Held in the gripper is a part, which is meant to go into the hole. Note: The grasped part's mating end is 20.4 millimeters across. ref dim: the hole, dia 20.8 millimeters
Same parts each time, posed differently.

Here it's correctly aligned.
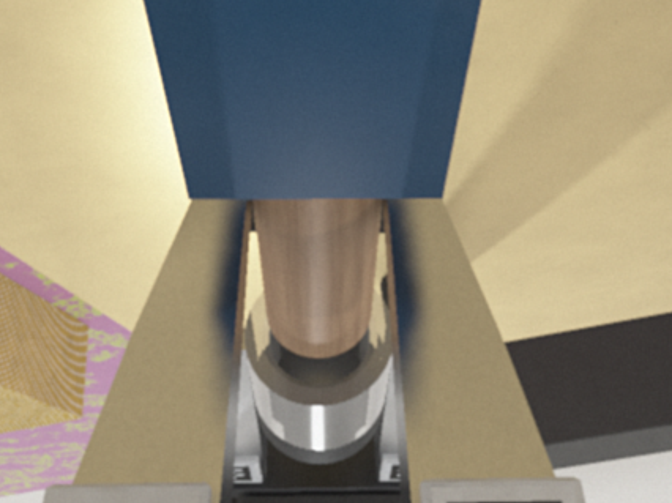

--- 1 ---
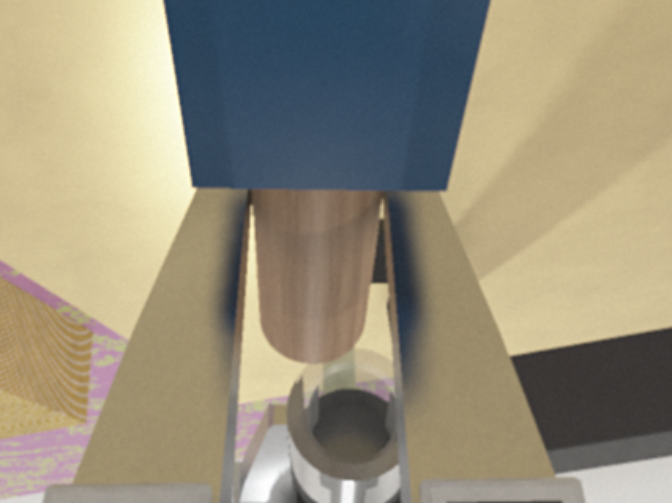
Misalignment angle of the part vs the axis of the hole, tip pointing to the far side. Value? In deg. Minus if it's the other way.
-2

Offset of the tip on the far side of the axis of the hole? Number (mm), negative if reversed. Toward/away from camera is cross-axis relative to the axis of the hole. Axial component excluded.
3.2

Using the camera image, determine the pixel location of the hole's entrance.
(353, 410)

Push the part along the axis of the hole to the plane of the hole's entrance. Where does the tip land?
(314, 396)

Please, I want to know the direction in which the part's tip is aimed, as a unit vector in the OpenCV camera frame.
[-0.04, 0.69, 0.72]

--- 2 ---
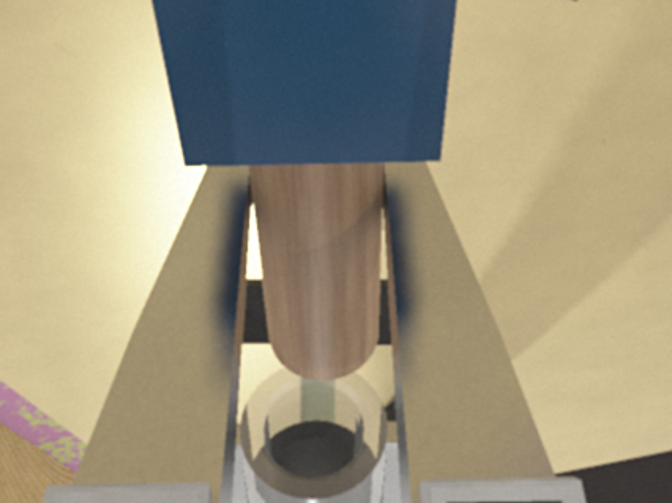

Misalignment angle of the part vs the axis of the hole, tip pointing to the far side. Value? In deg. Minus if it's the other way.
2

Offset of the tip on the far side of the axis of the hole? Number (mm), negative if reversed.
2.9

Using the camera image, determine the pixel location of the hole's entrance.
(313, 424)

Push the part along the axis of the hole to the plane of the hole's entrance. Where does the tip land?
(324, 411)

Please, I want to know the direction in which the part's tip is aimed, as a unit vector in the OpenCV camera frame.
[0.01, 0.77, 0.64]

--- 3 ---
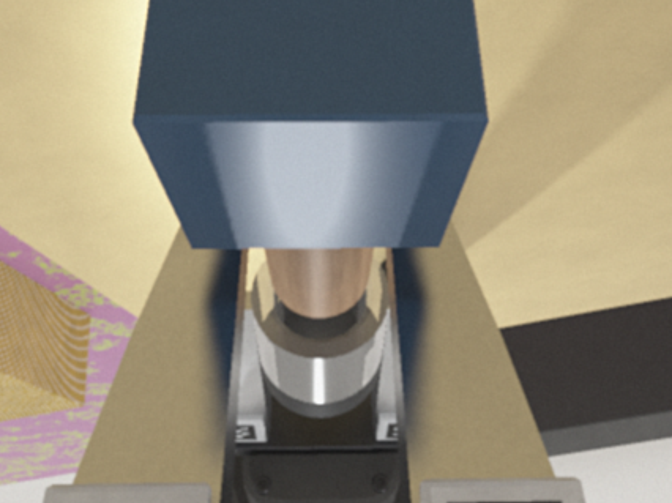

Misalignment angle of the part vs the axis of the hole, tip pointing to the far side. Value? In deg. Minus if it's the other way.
13

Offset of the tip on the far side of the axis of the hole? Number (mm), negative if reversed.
-2.0

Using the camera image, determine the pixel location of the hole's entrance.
(320, 292)

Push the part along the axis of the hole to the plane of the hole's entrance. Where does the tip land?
(320, 301)

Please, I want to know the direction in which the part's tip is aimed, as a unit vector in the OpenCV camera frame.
[-0.02, 0.48, 0.88]

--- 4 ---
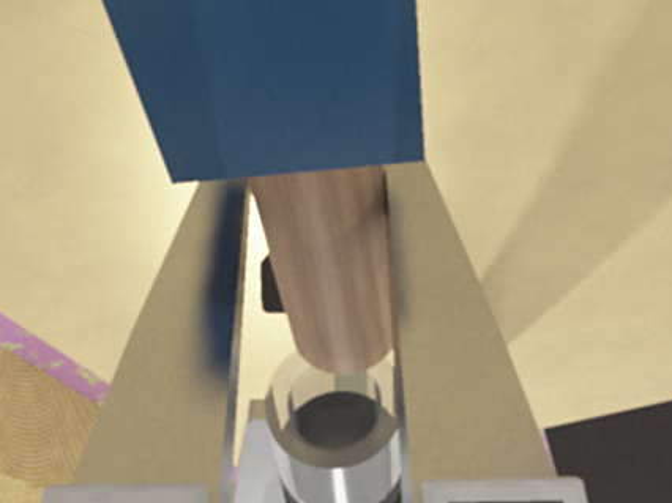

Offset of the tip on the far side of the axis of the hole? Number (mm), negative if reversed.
-2.4

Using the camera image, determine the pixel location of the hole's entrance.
(334, 398)

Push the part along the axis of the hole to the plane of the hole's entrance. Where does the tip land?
(353, 407)

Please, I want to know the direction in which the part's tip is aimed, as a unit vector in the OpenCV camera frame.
[0.11, 0.74, 0.66]

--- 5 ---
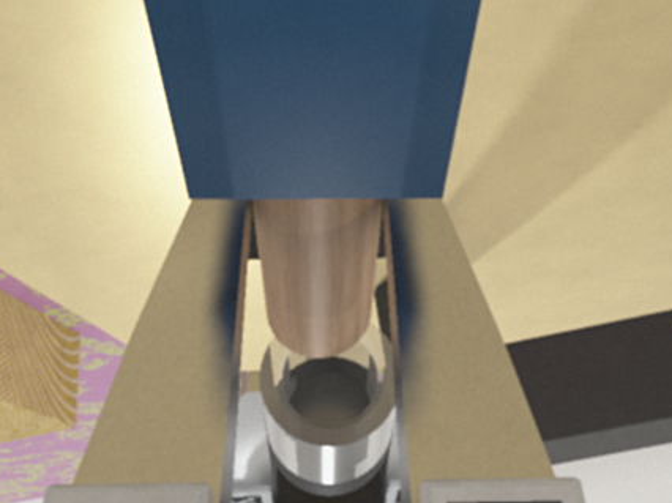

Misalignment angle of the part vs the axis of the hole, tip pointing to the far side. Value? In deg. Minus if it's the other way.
0

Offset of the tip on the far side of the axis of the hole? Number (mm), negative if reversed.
2.7

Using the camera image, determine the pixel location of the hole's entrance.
(330, 373)

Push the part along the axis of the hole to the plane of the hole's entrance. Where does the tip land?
(319, 362)

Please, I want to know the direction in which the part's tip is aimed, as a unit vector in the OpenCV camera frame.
[-0.02, 0.67, 0.75]

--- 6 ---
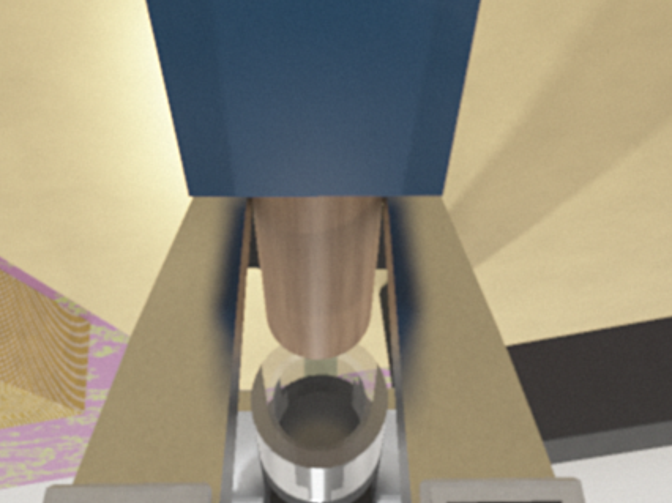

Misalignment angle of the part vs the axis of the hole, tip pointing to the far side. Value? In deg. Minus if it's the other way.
-1

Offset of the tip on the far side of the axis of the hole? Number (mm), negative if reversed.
4.6

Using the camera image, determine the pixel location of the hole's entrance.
(319, 396)

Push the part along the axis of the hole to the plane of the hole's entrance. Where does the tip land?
(319, 376)

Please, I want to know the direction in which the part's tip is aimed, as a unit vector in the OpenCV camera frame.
[-0.02, 0.67, 0.74]

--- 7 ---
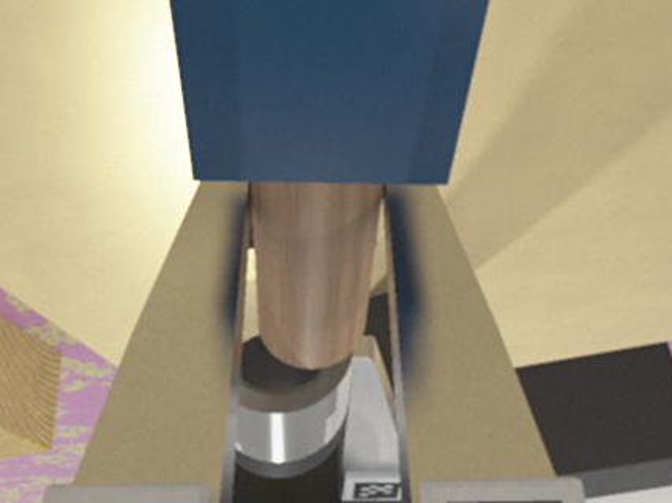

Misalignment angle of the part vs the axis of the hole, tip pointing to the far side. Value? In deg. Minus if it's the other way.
-2

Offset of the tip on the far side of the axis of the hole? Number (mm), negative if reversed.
-1.1

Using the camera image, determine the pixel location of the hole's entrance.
(279, 338)

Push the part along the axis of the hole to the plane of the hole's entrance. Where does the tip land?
(310, 343)

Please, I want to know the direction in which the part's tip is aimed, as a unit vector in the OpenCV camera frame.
[-0.05, 0.71, 0.70]
